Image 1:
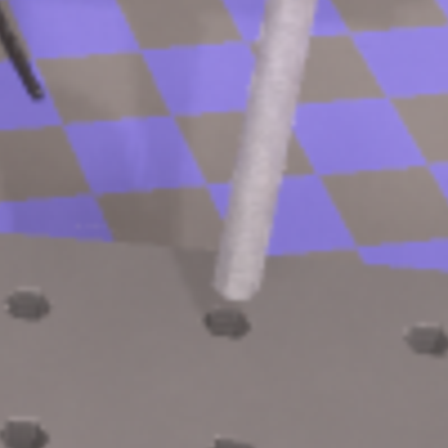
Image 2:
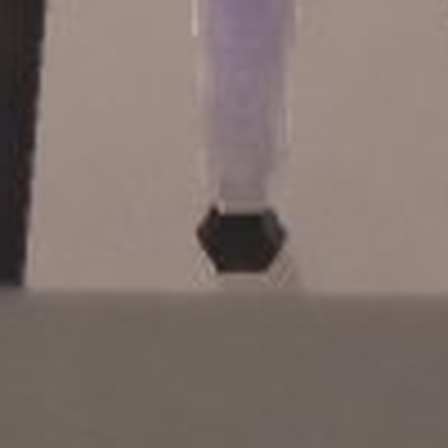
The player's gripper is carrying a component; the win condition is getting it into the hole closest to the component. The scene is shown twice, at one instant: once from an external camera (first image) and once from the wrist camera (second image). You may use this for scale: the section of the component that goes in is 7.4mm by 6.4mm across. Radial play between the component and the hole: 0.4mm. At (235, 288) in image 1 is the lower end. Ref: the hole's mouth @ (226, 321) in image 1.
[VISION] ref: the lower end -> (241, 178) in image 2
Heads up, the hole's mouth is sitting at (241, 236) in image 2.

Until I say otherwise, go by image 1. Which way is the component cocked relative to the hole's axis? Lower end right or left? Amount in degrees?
0 degrees
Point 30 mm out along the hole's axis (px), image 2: (243, 125)
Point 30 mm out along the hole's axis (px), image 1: (254, 176)
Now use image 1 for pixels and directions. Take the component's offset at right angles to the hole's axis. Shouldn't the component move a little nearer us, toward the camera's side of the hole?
No
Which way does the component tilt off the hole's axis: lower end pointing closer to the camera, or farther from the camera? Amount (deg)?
0 degrees
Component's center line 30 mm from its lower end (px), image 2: (244, 53)
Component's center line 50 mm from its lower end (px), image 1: (285, 32)
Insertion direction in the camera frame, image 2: [0.08, 0.49, 0.87]
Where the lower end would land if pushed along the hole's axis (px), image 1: (227, 331)
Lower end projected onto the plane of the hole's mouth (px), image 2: (240, 209)
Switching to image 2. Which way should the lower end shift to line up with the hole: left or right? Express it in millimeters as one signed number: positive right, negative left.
0
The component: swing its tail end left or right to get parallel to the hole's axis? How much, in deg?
0 degrees
